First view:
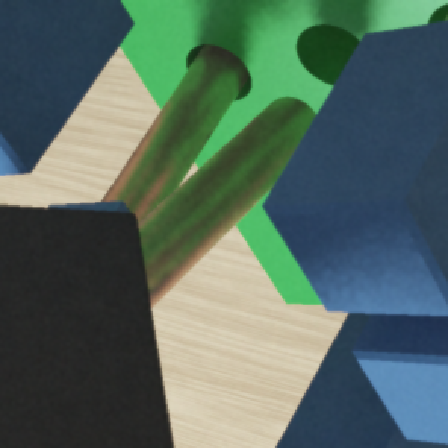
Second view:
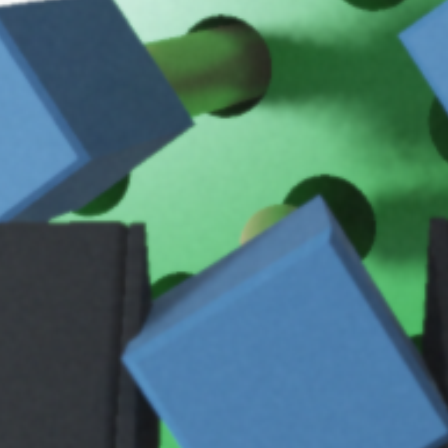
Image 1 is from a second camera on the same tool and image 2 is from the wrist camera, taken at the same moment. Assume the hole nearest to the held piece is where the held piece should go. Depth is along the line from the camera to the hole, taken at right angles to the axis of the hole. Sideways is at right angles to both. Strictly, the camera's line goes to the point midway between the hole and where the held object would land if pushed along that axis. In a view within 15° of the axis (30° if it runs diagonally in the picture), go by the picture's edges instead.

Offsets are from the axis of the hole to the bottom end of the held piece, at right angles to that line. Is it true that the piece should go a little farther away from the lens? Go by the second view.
No
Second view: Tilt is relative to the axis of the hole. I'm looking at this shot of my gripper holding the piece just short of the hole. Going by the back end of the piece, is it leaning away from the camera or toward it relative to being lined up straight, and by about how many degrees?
Toward the camera, 19°
